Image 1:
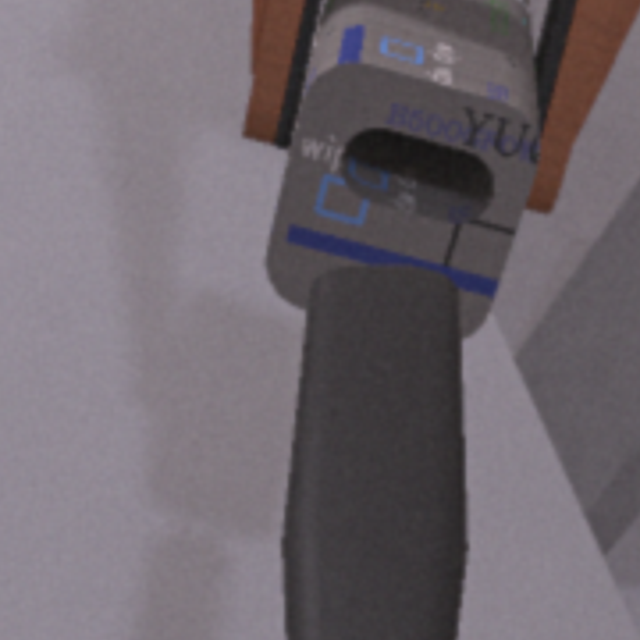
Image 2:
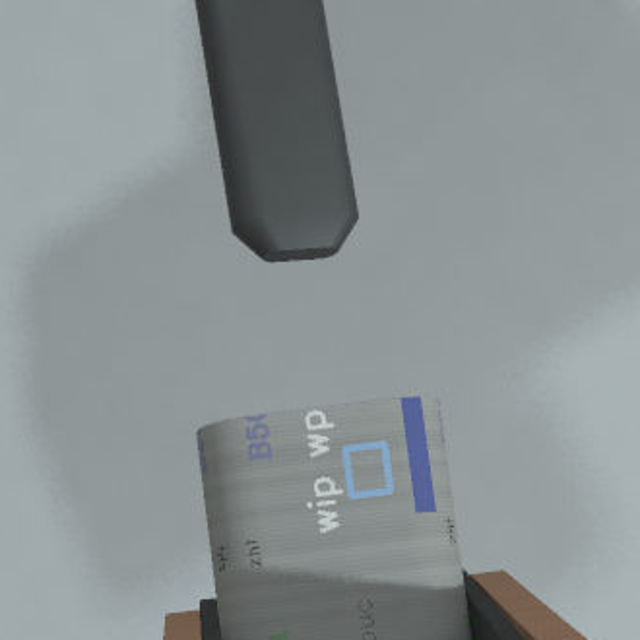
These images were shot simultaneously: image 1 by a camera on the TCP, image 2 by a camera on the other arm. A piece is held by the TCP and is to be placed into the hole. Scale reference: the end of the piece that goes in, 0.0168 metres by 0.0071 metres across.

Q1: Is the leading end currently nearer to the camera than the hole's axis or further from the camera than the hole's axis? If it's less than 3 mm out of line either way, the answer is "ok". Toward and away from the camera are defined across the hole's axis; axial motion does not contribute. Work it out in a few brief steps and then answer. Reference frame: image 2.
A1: Image 2: leading end at (300, 254), hole at (308, 426)
Image 1: leading end at (385, 282), hole at (417, 176)
Let g be the gap along the axis, d the offset away from image 2's camera, and s the offset to the right in image 2
s ≈ 1.8 mm
In image 2 it looks 21.7 mm out along the axis: 0.98 g - 0.18 d = 21.7
In image 1 it looks 11.7 mm out along the axis: 0.37 g + 0.9 d - 0.25 s = 11.7
Solving: g = 22.9 mm, d = 4.1 mm
So: further
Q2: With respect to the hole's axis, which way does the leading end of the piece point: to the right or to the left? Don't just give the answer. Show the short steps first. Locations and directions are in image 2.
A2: Leading end at (300, 254)
30 mm back along its center line: (264, 31)
If it were straight, that would be at (271, 28)
The difference has a component of 7.5 px to the left
At about 7.76 px/mm, that's 7.5 / 7.76 = 1.0 mm
Its rear end leans asin(1.0 / 30) = 2° that way, so its leading end points to the right
So: right
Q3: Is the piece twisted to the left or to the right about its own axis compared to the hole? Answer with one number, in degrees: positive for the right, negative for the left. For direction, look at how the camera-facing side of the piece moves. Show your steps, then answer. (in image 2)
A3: Across its leading end, its midline runs from (263, 257) to (337, 252)
Matched to the hole, that would run from (261, 260) to (339, 248)
So it's rolled about 14° to the right
So: +14
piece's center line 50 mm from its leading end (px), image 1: (375, 534)
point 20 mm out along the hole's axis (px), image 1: (412, 244)
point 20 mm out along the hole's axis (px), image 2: (288, 268)
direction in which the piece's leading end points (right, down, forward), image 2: [0.15, 0.98, -0.09]
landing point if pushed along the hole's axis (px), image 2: (323, 430)
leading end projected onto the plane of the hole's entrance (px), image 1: (392, 202)
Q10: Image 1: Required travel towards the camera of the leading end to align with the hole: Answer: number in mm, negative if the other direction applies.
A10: +3.5
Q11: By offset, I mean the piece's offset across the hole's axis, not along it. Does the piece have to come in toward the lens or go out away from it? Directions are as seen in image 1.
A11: in
